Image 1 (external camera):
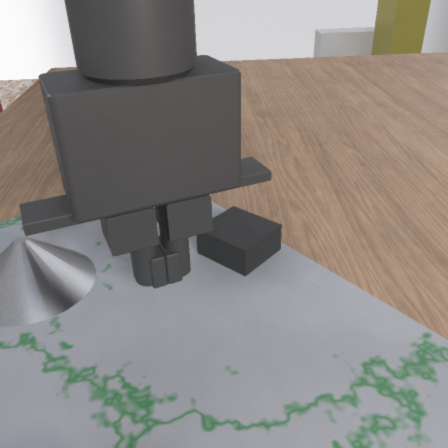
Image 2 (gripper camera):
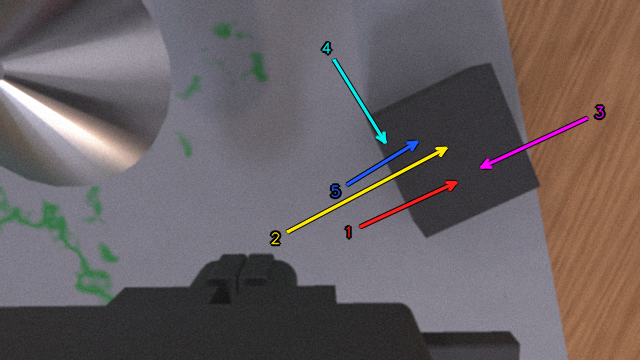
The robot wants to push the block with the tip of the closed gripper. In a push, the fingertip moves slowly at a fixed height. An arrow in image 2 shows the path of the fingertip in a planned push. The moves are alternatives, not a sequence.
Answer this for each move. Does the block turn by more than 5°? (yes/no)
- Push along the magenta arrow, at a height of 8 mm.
yes
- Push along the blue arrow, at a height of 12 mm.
yes
